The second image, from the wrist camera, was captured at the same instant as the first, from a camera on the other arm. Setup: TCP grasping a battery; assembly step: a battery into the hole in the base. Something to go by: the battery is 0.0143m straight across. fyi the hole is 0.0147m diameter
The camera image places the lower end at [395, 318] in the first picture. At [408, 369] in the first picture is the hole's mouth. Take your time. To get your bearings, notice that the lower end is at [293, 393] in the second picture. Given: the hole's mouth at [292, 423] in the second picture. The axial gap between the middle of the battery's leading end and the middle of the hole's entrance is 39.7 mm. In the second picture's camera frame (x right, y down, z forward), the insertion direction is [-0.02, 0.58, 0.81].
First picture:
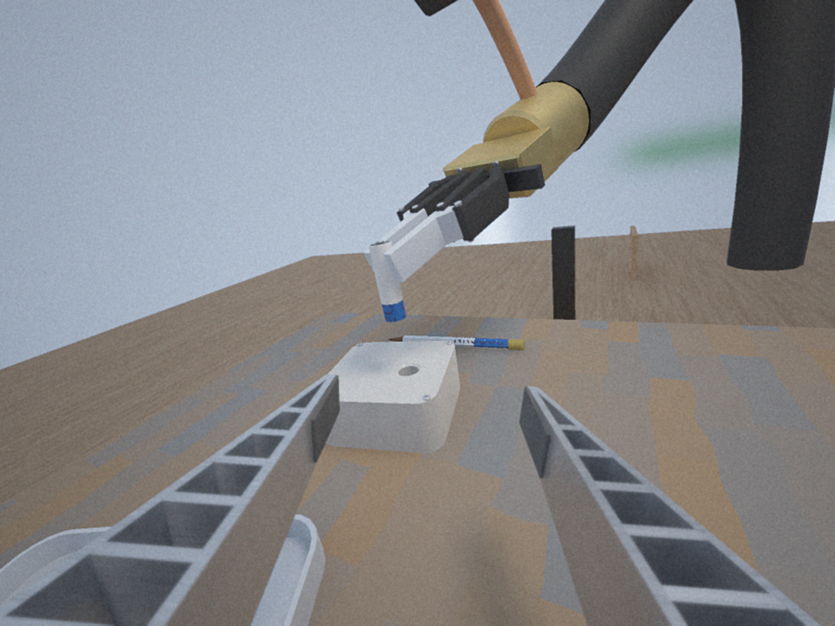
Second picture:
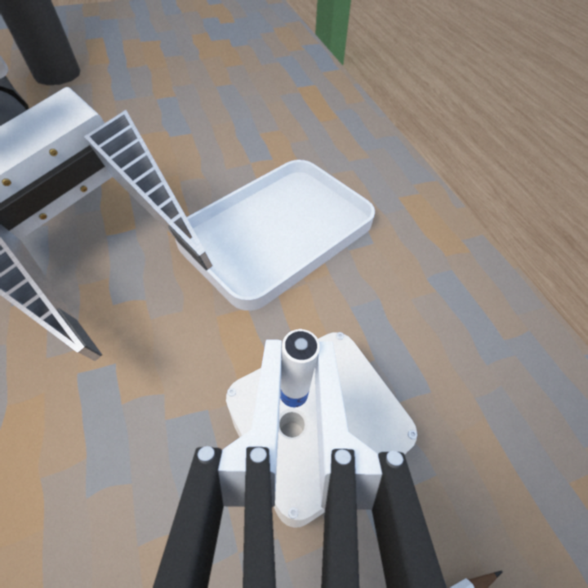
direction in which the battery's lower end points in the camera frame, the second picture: [-0.06, 0.58, 0.81]

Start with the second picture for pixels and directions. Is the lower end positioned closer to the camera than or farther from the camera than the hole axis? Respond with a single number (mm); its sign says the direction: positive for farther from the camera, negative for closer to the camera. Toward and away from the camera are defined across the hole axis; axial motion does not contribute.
2.0

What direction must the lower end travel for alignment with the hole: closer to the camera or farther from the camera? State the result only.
closer
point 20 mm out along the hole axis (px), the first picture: [403, 344]
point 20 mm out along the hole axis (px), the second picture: [292, 411]
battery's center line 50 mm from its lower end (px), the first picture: [379, 243]

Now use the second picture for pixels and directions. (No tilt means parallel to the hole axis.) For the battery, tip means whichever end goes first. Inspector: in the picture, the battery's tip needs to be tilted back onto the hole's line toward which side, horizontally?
Right

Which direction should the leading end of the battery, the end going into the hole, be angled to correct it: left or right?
right
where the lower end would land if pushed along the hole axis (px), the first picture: [406, 370]
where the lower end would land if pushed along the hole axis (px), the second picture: [292, 420]
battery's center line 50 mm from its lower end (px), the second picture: [301, 345]

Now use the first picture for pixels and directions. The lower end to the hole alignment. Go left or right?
right

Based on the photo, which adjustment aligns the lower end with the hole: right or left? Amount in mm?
right, 1.7 mm

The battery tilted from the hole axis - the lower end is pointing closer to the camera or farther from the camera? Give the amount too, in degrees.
closer, 1.6 deg

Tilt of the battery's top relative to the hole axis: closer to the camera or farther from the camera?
farther
